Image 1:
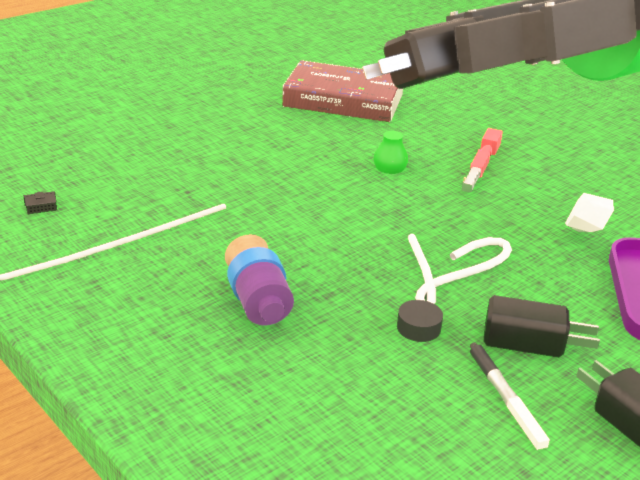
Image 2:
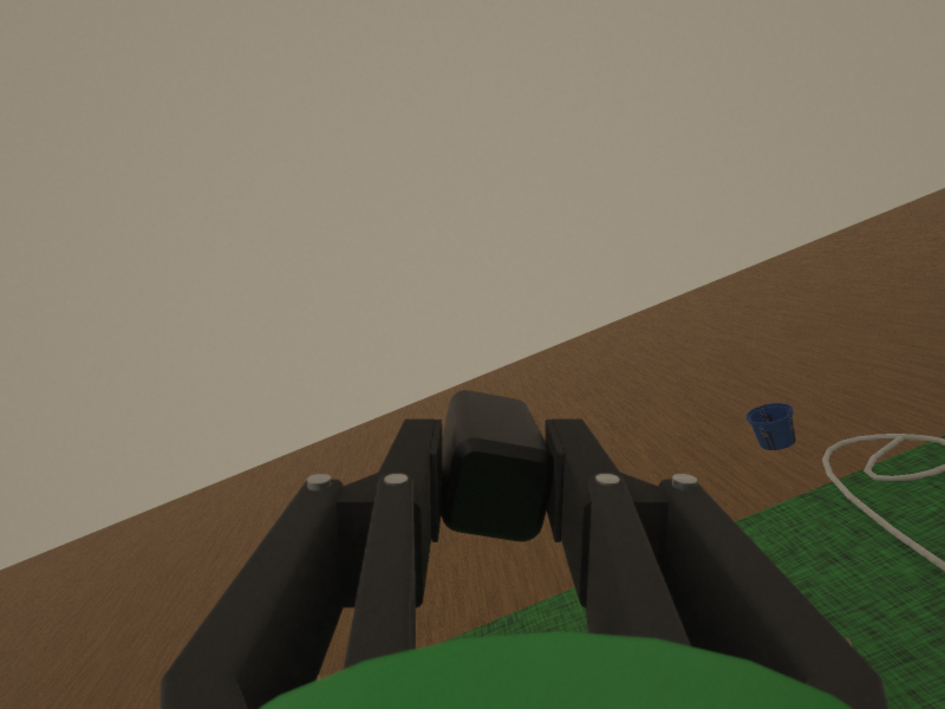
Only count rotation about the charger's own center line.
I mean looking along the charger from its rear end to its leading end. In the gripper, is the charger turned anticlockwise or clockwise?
Clockwise

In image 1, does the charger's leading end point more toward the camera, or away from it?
Toward

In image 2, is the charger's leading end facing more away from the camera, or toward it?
Away
